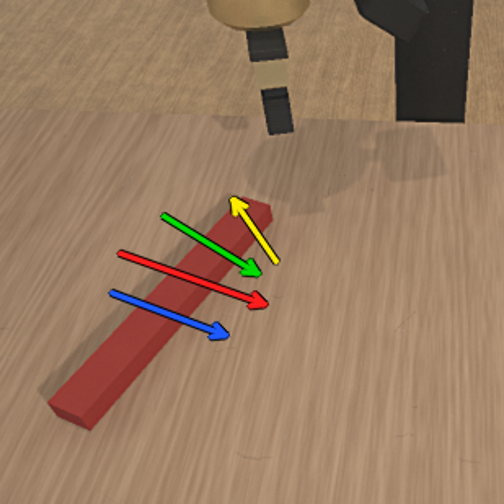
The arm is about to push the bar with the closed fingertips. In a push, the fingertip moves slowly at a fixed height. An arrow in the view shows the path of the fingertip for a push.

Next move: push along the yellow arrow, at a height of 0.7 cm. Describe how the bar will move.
It slides, and turns counterclockwise by about 20° (seen from above).
